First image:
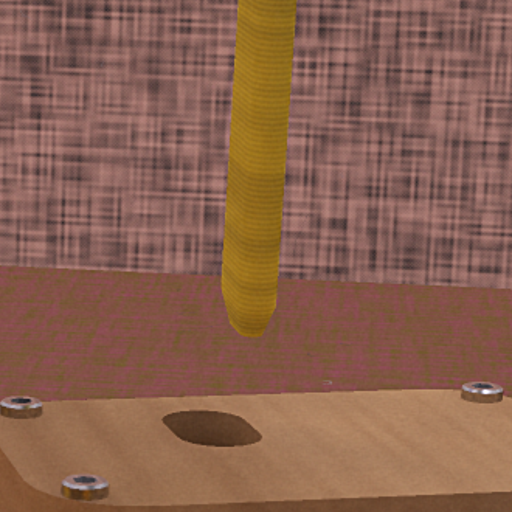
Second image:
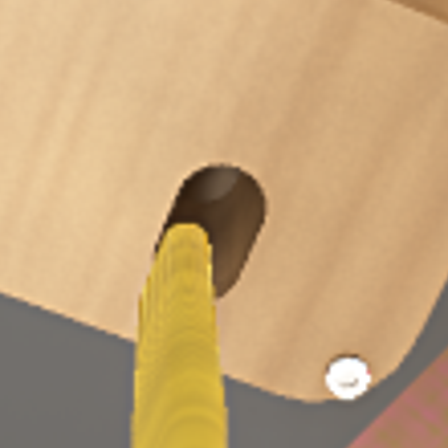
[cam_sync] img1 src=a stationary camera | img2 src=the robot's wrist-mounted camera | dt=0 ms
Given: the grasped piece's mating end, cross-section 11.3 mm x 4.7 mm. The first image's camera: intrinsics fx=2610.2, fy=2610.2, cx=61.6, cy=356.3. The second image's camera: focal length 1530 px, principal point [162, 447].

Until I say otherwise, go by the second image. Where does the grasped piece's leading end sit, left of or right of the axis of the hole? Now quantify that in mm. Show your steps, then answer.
Leading end at [173, 263], hole at [208, 235]
Gap along the axis ≈ 12.0 mm
Pushed straight in, it lands at [176, 224]
Its miss has a component of 33.0 px left
Scale that way ≈ 9.0 px/mm
Offset = 33.0 / 9.0 = 3.7 mm
Answer: left, 3.7 mm
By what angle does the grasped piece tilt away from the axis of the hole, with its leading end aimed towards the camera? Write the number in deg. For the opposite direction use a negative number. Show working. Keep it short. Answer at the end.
If it were straight, the grasped piece would be seen about 21° from end-on
It's seen about 17° from end-on
Its back end leans 21 - 17 = 4° towards the camera, so its leading end points away from the camera
Answer: -4
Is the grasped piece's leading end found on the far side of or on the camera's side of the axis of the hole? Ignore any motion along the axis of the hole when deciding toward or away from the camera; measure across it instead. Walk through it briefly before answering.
The second image: leading end at [173, 263], hole at [208, 235]
The first image: leading end at [246, 328], hole at [211, 428]
Let g be the gap along the axis, d the offset away from the second image's camera, and s the offset to the right in the second image
s ≈ -3.7 mm
In the second image it looks 3.0 mm out along the axis: 0.35 g + 0.94 d + 0.03 s = 3.0
In the first image it looks 12.0 mm out along the axis: 0.97 g + 0.21 d - 0.15 s = 12.0
Solving: g = 12.1 mm, d = -1.2 mm
Answer: camera's side
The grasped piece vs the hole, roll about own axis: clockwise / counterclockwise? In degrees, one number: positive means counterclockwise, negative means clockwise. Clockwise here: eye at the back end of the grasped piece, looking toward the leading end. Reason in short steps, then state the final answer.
Across its leading end, its midline runs from [160, 259] to [185, 268]
Matched to the hole, that would run from [160, 259] to [185, 268]
So it's rolled about 0°
Answer: 0
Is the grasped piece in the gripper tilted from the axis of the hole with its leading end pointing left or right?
left
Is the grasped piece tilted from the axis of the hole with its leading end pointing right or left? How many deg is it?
left, 2°
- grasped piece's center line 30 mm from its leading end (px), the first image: [262, 80]
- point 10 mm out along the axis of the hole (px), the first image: [214, 346]
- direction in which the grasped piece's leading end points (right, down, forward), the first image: [-0.04, 0.95, 0.31]
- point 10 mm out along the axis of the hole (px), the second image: [208, 268]
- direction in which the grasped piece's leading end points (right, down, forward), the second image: [0.00, -0.40, 0.92]
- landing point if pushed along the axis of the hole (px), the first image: [242, 426]
